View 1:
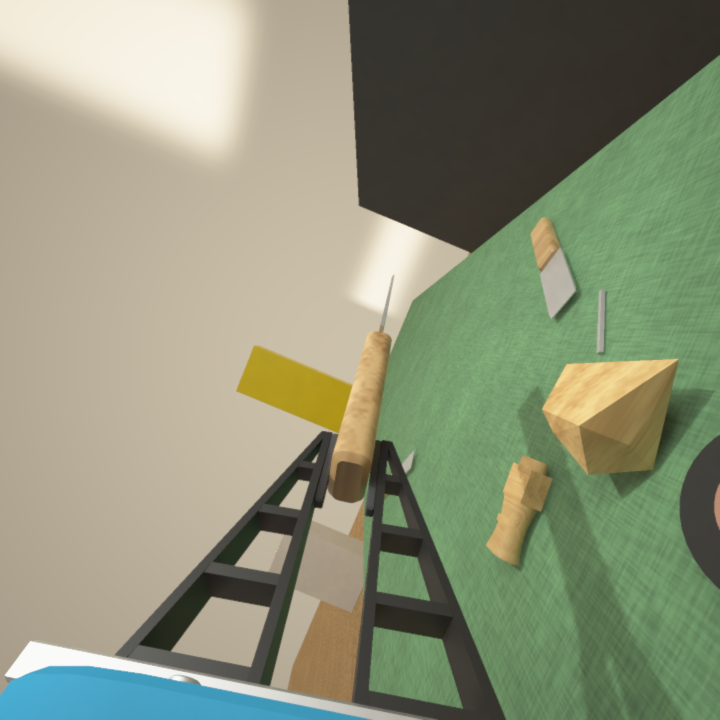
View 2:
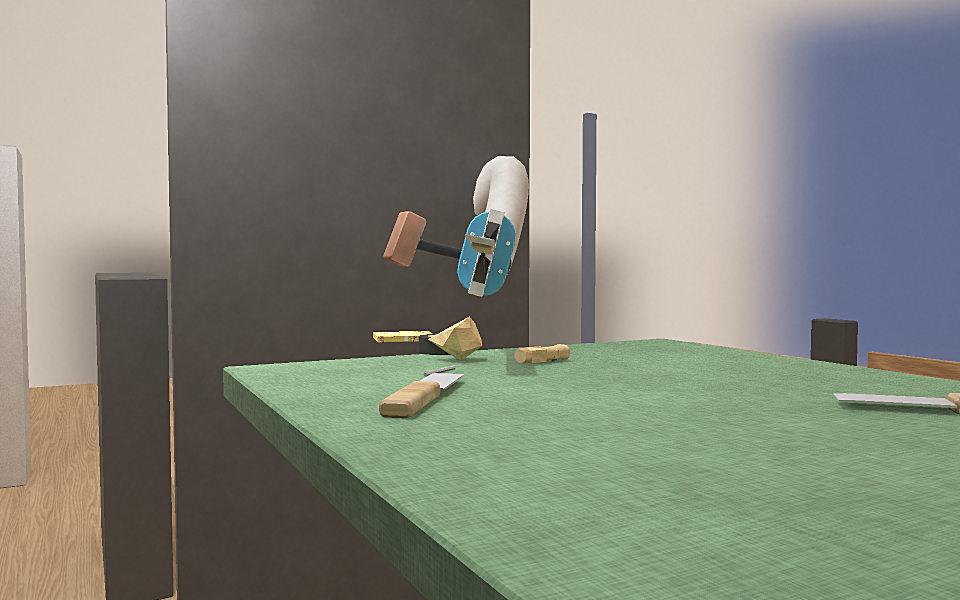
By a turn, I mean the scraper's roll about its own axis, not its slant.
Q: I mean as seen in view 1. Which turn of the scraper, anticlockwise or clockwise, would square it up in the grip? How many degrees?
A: 3° anticlockwise
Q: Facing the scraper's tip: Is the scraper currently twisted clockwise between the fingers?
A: No
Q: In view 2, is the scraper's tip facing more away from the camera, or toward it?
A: Toward
